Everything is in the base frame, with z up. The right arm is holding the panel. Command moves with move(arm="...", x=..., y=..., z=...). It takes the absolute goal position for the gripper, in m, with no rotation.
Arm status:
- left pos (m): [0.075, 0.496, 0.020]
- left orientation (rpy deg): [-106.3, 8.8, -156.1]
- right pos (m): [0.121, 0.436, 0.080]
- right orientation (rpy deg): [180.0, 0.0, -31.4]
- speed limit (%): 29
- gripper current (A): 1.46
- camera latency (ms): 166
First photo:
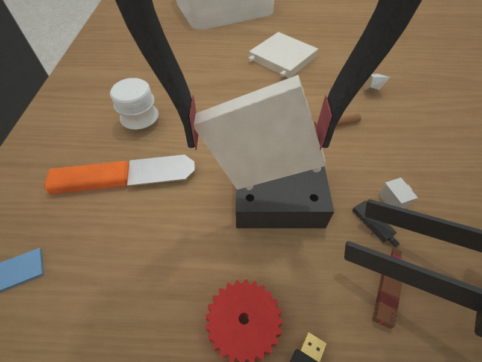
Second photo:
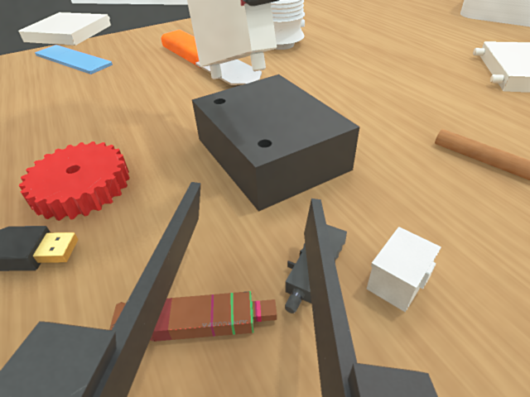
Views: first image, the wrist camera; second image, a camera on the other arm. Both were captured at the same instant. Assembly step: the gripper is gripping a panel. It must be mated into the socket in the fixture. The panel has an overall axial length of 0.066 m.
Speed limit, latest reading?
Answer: 29%

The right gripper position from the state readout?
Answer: [0.121, 0.436, 0.080]

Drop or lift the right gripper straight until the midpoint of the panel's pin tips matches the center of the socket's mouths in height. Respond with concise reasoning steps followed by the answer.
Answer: Now at [0.121, 0.436, 0.080]
Move by [0.000, 0.000, -0.022]
x: 0.121 + 0.000 = 0.121
y: 0.436 + 0.000 = 0.436
z: 0.080 - 0.022 = 0.058
Final answer: move(arm="right", x=0.121, y=0.436, z=0.058)
